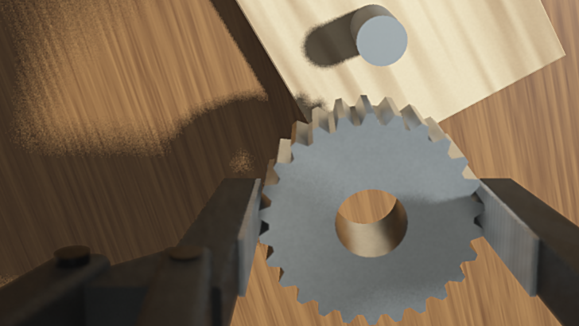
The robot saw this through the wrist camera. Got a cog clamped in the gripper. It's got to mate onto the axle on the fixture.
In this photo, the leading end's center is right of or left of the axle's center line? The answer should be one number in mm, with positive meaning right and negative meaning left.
-14.8

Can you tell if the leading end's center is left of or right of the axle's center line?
Left

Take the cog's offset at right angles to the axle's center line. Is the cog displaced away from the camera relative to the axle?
Yes

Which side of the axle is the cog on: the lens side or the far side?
the far side

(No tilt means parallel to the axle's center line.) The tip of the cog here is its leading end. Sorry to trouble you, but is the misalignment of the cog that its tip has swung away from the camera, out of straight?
Yes

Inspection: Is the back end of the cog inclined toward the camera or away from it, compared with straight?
The back end is inclined 2° toward the camera.
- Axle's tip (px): x=382, y=41
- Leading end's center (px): x=364, y=193
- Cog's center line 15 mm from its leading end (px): x=370, y=221
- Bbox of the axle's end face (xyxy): [356, 15, 407, 66]
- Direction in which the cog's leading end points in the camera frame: [0.00, -0.24, 0.97]

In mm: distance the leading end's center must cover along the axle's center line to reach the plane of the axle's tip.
Unclear when looking along the axis: about 0 to 14 mm. A side view would help.
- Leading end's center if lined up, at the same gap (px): x=388, y=50
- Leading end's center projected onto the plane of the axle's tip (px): x=360, y=174
